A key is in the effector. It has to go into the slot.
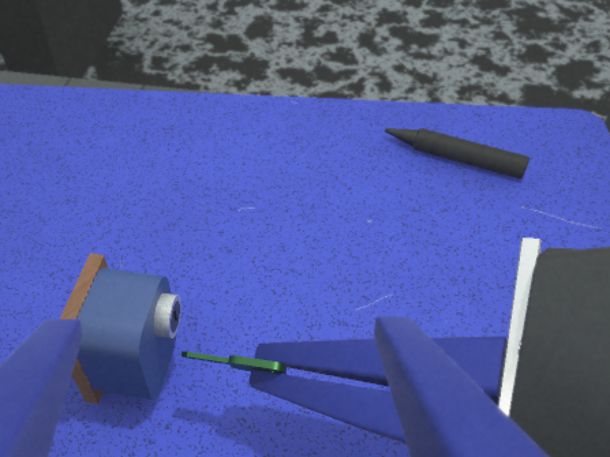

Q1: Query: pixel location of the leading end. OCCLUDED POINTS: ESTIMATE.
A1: [181, 354]
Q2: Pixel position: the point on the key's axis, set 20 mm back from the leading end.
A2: [230, 361]
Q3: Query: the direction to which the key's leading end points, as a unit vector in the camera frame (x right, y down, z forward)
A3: [-0.98, -0.14, 0.13]
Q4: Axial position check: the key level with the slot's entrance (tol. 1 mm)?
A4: No
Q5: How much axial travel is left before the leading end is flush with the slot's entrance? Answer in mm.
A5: 7.5 mm
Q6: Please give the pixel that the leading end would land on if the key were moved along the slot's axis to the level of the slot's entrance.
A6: [164, 351]
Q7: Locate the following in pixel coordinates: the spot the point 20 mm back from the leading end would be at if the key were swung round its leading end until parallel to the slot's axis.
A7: [230, 361]
